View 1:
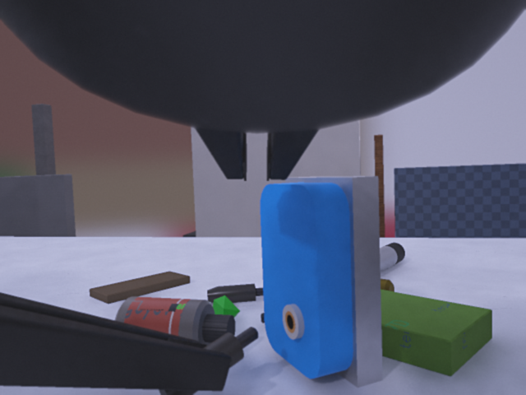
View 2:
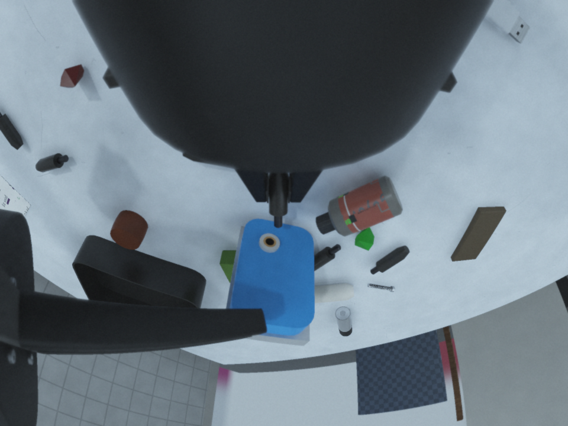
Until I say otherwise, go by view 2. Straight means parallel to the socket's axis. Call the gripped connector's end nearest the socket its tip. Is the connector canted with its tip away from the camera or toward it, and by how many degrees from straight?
Tip toward the camera, 13°
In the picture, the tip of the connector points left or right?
right
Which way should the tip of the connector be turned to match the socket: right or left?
Left
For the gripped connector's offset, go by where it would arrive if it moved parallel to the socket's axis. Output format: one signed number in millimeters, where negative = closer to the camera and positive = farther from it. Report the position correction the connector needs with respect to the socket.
-2.2
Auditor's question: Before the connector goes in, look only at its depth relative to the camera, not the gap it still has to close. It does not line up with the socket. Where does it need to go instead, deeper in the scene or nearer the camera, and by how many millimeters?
Nearer the camera, 2.2 mm
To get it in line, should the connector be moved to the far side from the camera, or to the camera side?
To the camera side, 2.2 mm.
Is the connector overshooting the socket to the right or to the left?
right
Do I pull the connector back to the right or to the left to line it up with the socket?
left
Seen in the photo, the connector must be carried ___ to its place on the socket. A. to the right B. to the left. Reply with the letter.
B
